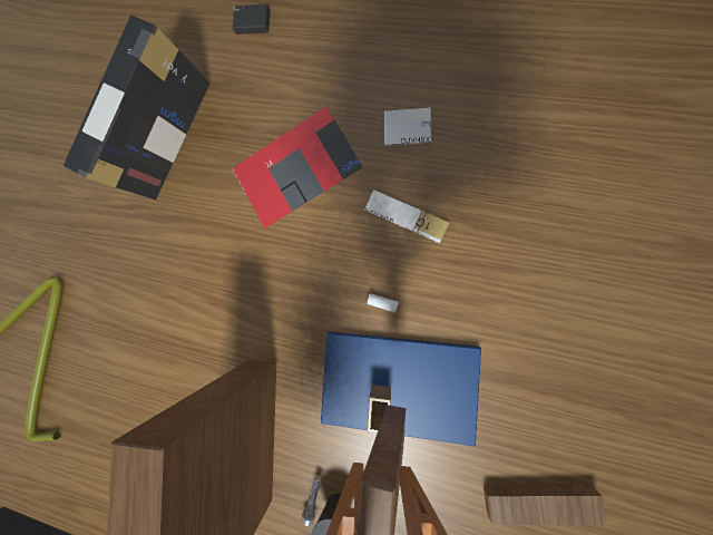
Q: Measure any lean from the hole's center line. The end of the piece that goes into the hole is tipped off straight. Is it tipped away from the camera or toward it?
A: away
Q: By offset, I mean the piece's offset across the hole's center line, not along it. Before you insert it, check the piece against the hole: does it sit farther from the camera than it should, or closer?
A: Closer
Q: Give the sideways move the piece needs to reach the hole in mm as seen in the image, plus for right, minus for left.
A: -9 mm
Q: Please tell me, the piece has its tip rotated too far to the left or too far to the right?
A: Too far to the right.
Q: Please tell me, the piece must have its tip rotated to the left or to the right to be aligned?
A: To the left.
